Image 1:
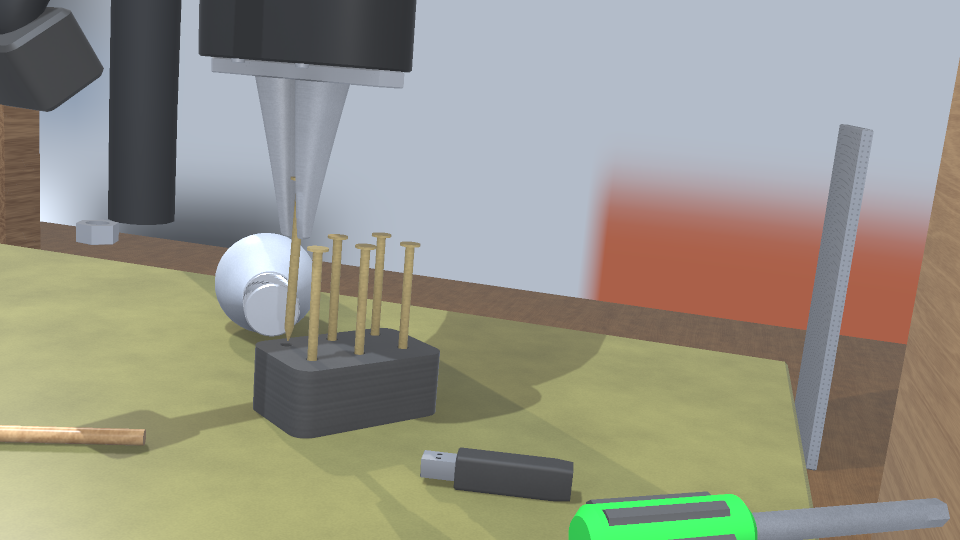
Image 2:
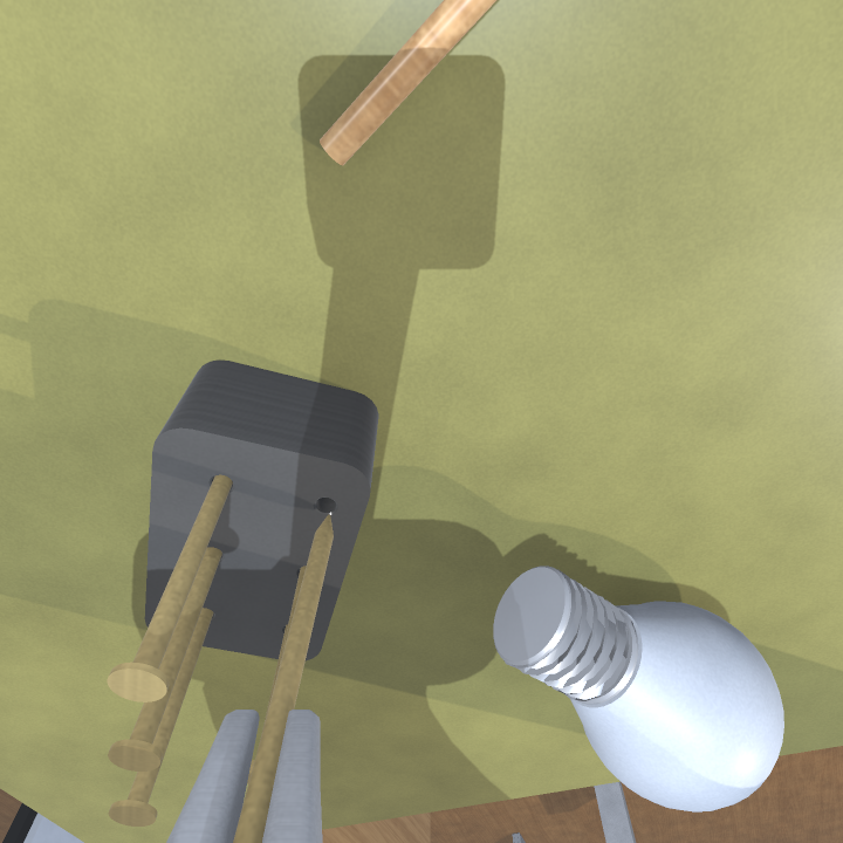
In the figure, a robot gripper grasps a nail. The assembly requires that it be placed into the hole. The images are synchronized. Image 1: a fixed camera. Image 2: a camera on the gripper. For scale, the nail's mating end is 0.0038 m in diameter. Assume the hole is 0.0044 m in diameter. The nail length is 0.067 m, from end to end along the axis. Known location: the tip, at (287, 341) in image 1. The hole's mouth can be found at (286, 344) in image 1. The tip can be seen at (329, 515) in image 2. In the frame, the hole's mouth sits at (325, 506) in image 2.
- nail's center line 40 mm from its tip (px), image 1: (295, 245)
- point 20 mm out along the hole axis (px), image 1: (288, 296)
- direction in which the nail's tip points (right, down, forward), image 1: [-0.12, 0.97, 0.22]
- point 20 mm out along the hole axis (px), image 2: (310, 582)
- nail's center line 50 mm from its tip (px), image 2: (267, 763)
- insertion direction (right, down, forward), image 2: [0.00, -0.57, 0.82]
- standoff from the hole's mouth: 1.0 mm
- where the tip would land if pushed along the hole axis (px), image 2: (329, 512)
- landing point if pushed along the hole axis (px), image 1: (287, 343)

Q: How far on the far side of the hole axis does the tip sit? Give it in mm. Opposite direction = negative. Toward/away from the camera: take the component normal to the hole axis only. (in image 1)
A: 1.6

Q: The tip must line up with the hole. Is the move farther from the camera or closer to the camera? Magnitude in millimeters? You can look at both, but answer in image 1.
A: closer, 1.6 mm

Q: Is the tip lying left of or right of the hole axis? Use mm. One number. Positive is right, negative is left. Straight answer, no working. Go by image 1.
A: 0.6

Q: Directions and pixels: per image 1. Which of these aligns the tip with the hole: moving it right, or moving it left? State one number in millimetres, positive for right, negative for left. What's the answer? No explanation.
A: -0.6

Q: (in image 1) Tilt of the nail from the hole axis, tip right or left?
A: left

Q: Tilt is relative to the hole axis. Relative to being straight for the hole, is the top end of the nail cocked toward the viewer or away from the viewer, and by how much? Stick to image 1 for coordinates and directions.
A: Toward the viewer, 2°
